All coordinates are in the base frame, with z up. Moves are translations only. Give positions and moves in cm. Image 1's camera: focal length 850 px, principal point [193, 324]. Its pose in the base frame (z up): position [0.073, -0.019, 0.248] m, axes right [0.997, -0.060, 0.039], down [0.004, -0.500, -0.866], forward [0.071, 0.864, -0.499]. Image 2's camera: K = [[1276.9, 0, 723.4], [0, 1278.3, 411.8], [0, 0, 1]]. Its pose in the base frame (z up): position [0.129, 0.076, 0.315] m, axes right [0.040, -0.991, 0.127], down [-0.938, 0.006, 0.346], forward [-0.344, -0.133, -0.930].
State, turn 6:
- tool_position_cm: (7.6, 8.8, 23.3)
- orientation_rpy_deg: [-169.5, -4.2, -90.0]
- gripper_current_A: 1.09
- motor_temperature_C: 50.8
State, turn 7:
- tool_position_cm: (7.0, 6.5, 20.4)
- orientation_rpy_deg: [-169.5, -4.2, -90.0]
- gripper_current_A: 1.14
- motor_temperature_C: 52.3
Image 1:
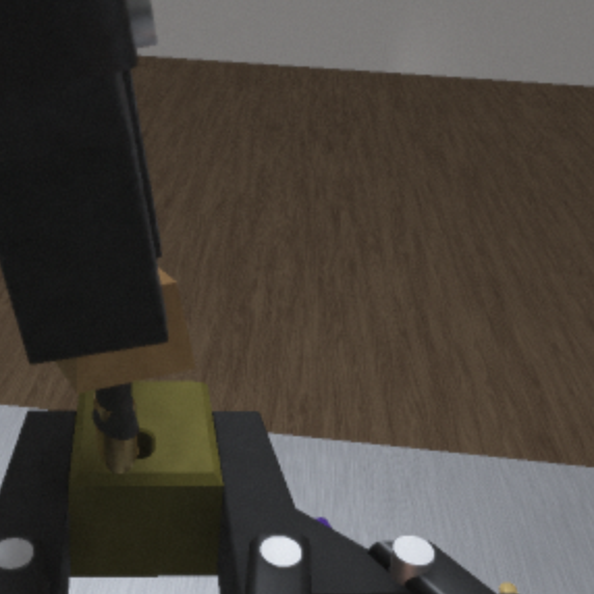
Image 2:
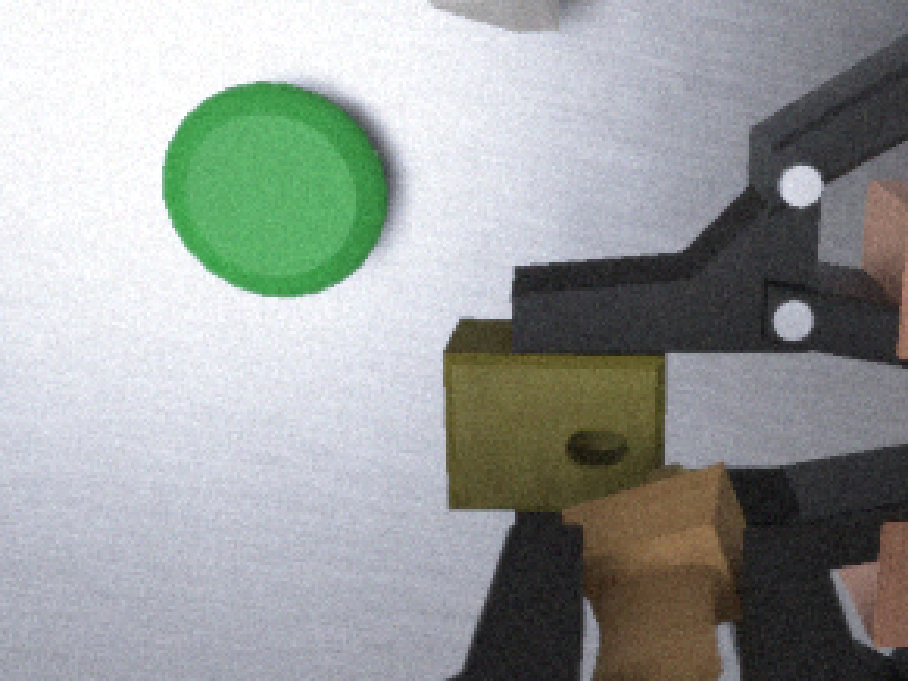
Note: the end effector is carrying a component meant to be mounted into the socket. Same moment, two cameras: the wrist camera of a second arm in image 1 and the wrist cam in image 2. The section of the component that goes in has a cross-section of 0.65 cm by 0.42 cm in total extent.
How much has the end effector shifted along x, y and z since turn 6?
(-0.6, -2.3, -2.9)

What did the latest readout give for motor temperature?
52.3 C
